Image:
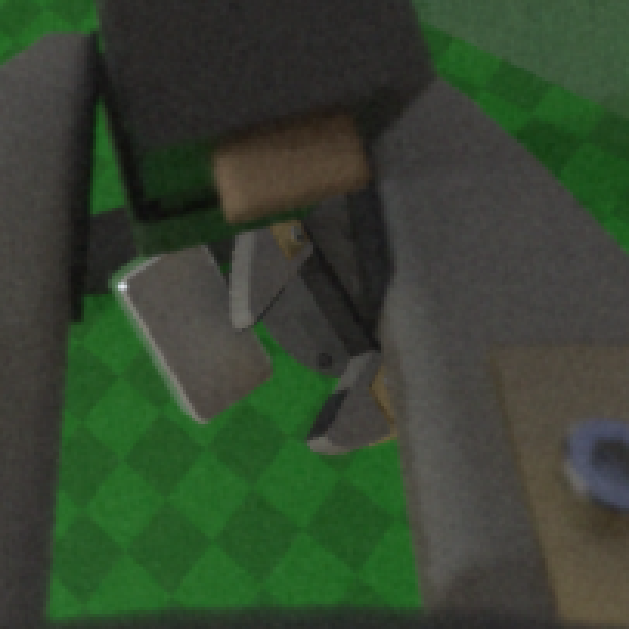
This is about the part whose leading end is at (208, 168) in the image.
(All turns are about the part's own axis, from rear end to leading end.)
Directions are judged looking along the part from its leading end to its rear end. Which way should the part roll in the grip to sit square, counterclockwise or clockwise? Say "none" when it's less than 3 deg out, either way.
counterclockwise
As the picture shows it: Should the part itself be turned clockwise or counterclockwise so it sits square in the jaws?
clockwise
